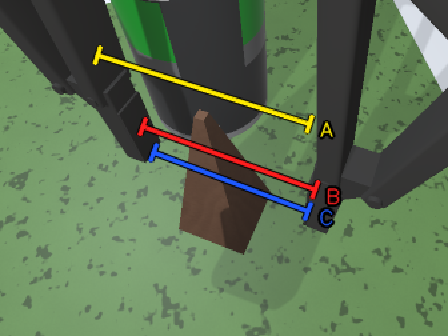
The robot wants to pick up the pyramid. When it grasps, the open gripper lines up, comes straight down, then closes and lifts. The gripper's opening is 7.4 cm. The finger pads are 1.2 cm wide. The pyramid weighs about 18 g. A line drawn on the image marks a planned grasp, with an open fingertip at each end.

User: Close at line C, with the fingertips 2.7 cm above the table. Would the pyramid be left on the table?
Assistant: No
